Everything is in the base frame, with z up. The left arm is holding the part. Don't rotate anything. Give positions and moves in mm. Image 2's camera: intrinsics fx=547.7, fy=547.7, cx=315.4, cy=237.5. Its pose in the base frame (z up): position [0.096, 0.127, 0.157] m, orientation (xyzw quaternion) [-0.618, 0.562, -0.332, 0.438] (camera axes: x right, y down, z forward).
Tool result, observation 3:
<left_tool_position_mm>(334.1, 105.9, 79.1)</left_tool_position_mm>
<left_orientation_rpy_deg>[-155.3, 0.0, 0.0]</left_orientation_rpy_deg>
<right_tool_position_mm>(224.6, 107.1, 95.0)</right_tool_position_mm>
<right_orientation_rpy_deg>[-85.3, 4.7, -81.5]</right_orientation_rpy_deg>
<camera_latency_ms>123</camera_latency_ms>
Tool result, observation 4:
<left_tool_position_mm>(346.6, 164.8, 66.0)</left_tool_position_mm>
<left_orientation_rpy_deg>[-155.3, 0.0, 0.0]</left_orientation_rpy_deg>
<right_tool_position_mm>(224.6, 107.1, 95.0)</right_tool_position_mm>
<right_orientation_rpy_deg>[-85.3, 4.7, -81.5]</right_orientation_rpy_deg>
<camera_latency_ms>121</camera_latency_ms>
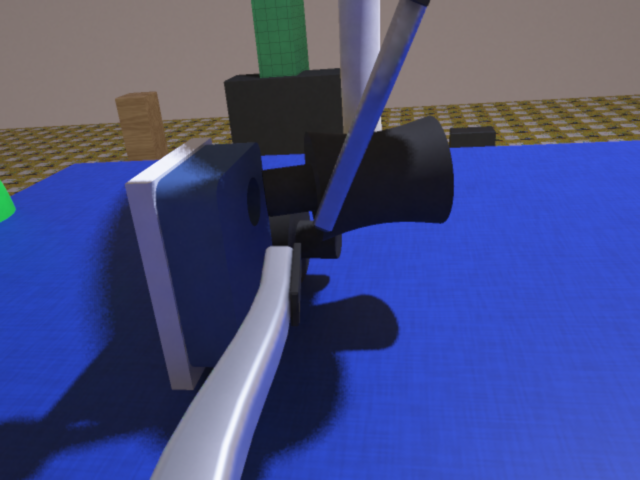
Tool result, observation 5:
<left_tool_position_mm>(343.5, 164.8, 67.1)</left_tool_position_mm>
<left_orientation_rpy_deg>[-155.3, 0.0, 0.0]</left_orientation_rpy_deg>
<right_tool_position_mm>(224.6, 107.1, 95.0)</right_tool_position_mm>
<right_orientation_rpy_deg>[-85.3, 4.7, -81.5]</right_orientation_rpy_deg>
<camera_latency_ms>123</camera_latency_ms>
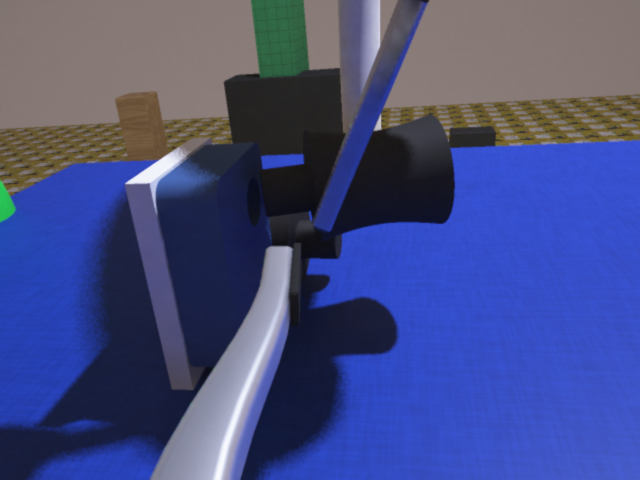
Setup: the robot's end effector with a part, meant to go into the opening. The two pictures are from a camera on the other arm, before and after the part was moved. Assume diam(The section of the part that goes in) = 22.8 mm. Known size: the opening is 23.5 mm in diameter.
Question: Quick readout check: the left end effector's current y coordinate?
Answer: 164.8 mm
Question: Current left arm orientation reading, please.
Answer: [-155.3, 0.0, 0.0]
